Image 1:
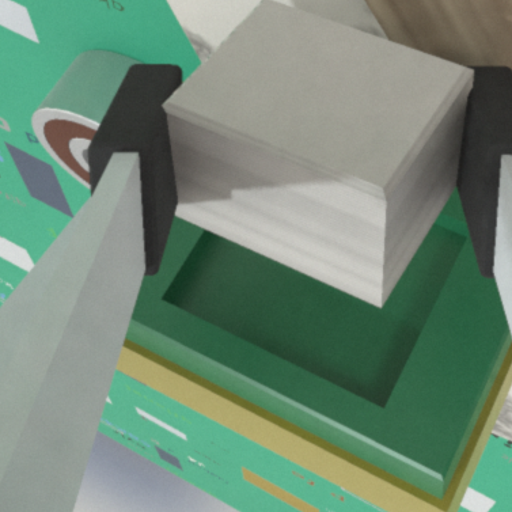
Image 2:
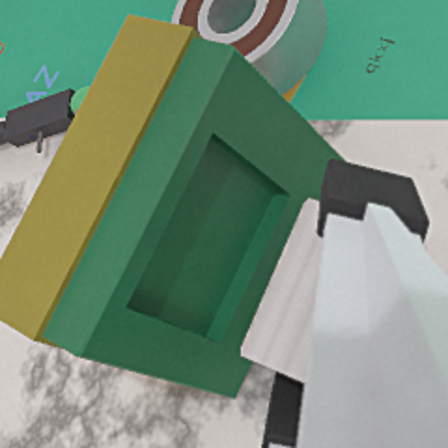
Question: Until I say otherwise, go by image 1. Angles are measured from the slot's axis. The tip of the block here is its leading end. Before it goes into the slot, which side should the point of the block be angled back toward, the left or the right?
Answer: It should be angled back toward the right.

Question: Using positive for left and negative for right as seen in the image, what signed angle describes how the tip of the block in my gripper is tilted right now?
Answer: 6°

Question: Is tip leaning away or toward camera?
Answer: toward

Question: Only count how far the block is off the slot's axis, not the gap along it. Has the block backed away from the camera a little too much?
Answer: No

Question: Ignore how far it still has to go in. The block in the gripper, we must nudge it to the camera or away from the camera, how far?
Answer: Away from the camera, 1.0 mm.

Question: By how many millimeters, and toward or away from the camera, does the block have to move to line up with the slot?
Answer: 1.0 mm away from the camera.

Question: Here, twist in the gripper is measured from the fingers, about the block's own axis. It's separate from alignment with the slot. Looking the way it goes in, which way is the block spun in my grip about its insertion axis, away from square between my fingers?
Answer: Clockwise

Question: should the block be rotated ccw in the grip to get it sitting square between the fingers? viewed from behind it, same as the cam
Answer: yes

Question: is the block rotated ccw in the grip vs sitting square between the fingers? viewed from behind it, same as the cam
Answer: no

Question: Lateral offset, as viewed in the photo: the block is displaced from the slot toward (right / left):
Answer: Right
